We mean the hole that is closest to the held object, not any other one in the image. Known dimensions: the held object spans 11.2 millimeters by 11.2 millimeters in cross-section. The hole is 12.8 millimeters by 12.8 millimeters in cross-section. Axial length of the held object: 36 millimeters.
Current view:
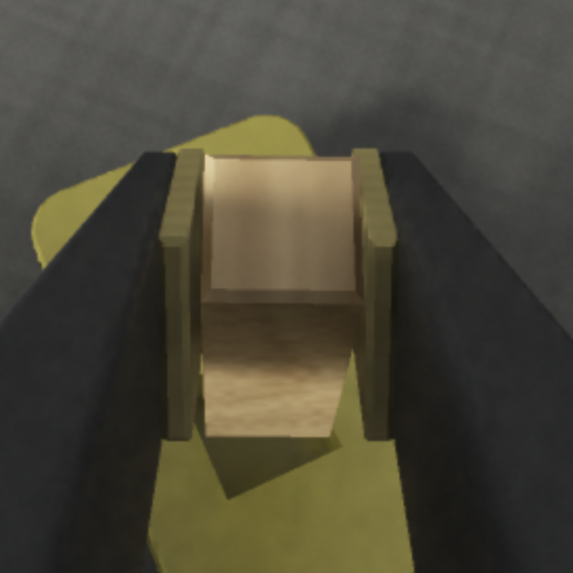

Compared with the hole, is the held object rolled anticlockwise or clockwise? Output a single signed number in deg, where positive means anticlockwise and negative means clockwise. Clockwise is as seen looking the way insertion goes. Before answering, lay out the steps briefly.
Across its bottom, its midline runs from (215, 377) to (320, 378)
Matched to the hole, that would run from (219, 399) to (314, 357)
So it's rolled about 25° clockwise
Final answer: -25

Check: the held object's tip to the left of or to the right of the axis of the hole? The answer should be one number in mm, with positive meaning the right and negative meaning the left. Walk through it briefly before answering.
Bottom at (267, 378), hole at (259, 415)
Gap along the axis ≈ 13.8 mm
Pushed straight in, it lands at (262, 416)
Its miss has a component of 3.3 px to the right
Scale that way ≈ 9.74 px/mm
Offset = 3.3 / 9.74 = 0.3 mm
Final answer: 0.3

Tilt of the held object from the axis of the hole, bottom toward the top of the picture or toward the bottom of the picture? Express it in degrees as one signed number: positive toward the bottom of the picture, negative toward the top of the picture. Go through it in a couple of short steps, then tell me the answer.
Bottom at (267, 378)
30 mm back along its center line: (280, 254)
If it were straight, that would be at (283, 260)
The difference has a component of 5.5 px toward the top of the picture
At about 12.82 px/mm, that's 5.5 / 12.82 = 0.4 mm
Its top leans asin(0.4 / 30) = 1° that way, so its bottom points toward the bottom of the picture
Final answer: 1

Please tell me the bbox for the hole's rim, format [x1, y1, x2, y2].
[177, 335, 342, 500]

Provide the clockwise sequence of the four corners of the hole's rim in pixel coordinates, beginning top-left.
(177, 384), (289, 335), (342, 447), (227, 500)

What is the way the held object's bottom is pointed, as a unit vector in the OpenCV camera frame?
[-0.04, 0.50, 0.86]

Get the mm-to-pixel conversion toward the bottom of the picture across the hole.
9.7
